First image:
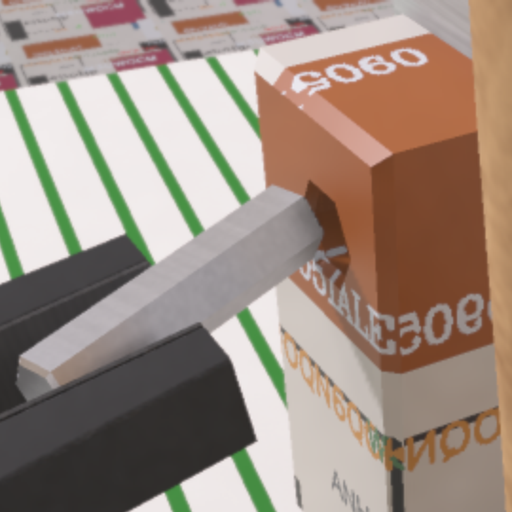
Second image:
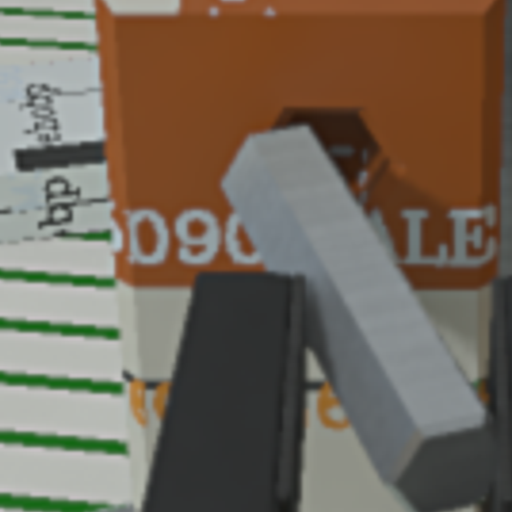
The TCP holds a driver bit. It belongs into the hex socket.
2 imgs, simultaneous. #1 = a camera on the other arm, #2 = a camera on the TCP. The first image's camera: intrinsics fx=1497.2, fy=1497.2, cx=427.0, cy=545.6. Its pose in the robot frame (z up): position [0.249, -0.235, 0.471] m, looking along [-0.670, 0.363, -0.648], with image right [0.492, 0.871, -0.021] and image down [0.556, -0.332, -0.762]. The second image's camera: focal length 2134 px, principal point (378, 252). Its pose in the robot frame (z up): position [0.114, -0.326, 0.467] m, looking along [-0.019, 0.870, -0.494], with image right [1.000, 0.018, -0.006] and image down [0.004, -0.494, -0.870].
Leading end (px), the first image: (296, 219)
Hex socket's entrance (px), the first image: (325, 235)
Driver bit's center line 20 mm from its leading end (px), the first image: (174, 305)
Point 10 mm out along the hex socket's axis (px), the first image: (246, 258)
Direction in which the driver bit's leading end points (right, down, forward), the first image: [0.63, -0.59, 0.51]
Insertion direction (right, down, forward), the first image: [0.87, -0.33, 0.36]
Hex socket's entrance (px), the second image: (326, 169)
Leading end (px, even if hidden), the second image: (276, 170)
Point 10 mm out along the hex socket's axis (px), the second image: (321, 227)
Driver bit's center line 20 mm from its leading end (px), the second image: (357, 310)
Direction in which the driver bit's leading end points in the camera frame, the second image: [-0.34, -0.55, 0.76]
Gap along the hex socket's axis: 1.6 mm
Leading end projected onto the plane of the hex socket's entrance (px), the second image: (277, 161)
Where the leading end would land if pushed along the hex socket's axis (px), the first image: (309, 215)
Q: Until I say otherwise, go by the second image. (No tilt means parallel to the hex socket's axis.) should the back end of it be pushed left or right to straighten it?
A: left
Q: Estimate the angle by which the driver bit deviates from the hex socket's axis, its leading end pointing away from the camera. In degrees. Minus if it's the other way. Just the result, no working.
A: -4
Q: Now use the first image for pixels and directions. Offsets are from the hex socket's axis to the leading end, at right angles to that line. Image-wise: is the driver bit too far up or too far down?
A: Too far up
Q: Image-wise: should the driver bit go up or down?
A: Down
